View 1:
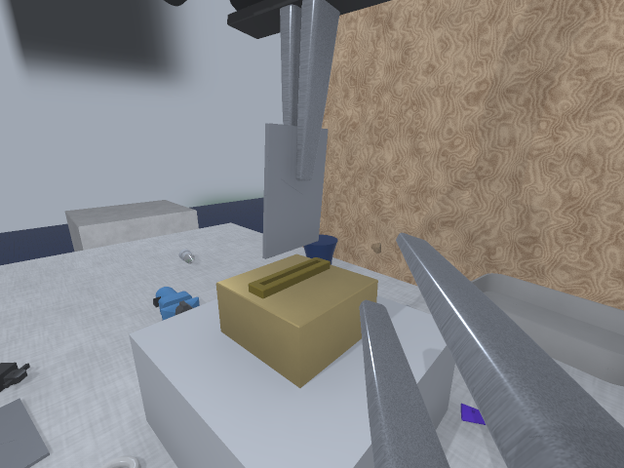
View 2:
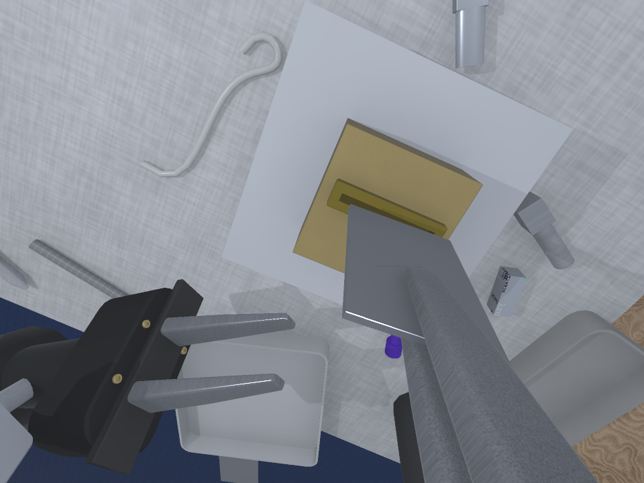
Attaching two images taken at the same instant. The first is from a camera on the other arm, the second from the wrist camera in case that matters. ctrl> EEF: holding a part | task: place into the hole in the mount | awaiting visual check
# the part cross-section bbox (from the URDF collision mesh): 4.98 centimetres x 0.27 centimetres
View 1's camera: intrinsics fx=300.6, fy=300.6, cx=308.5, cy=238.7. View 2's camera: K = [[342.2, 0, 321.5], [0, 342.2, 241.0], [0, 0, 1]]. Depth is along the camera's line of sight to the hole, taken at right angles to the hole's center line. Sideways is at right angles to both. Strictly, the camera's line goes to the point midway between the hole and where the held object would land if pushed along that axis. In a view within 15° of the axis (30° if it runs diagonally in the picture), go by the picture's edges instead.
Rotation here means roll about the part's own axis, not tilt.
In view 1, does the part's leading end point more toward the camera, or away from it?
Away
